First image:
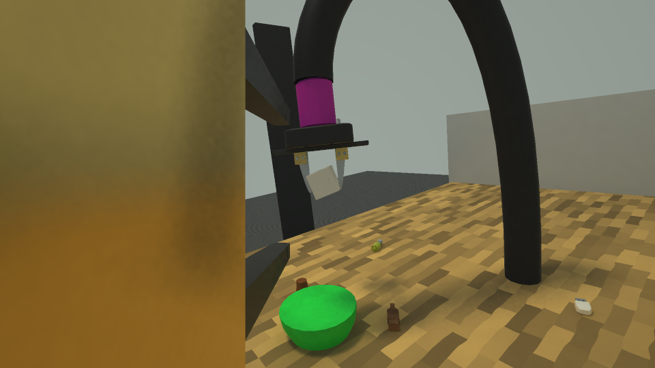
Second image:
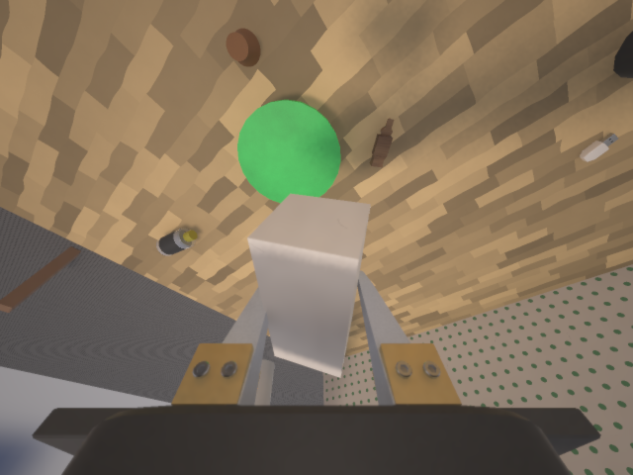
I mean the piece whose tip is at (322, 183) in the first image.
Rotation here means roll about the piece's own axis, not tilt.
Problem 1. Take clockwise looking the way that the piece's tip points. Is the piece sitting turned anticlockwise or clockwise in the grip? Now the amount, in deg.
Clockwise, 17°
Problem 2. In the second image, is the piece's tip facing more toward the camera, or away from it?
Away
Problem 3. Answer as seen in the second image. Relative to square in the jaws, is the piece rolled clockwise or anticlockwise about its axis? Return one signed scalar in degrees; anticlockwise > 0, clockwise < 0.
-17
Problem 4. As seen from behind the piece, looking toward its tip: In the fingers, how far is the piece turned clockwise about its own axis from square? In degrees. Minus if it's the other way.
+17
